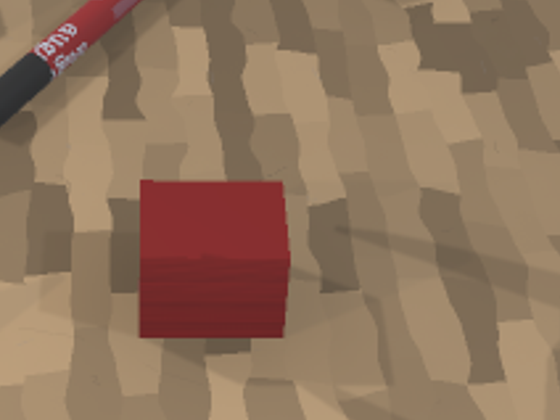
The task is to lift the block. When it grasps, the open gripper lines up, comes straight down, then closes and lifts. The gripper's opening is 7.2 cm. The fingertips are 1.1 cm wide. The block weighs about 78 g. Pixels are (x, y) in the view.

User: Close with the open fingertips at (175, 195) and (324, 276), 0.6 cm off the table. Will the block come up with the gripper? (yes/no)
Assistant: no
